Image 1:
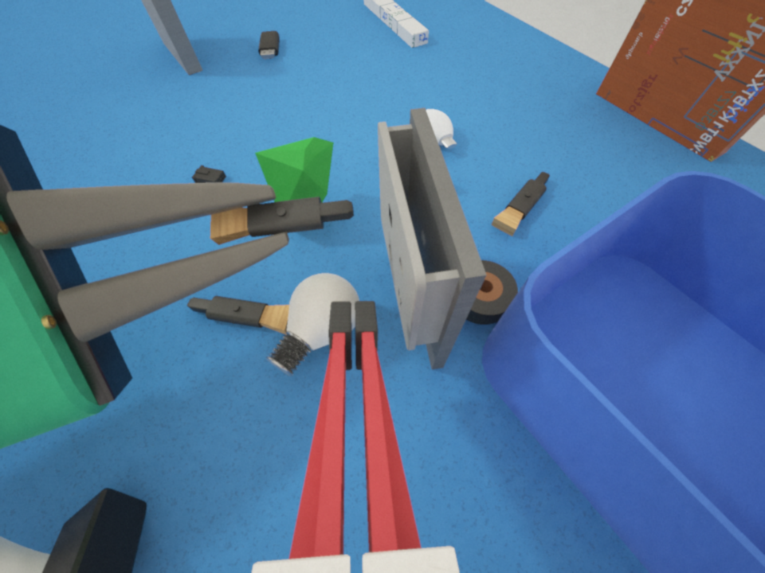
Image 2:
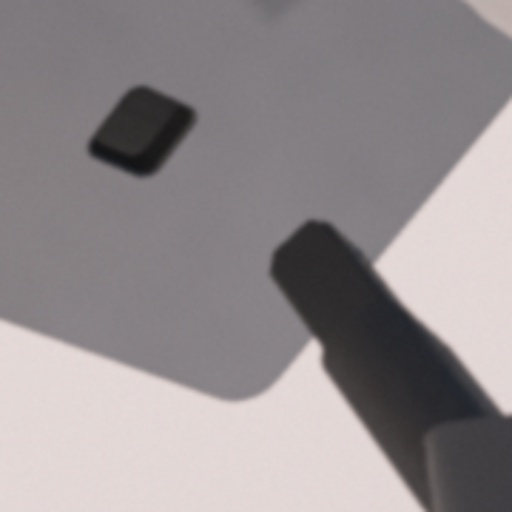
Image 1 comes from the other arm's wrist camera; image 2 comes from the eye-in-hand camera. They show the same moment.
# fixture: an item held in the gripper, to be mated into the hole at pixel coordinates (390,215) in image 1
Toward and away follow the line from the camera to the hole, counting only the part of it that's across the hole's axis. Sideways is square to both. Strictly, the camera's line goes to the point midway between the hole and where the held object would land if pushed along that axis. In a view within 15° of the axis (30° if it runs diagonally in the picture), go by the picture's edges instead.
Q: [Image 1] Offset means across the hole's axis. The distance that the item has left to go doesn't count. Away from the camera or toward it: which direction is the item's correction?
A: Toward the camera.

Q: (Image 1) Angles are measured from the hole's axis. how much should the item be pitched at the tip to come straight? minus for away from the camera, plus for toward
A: -3°

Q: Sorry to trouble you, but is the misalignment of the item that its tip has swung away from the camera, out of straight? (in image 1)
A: No

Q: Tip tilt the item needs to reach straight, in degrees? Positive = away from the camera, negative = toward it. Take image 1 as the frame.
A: +3°

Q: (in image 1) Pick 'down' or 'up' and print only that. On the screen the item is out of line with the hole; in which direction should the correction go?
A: down

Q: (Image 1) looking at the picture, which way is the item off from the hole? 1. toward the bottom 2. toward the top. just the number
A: 2

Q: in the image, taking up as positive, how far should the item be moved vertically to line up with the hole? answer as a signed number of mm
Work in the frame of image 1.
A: -5 mm
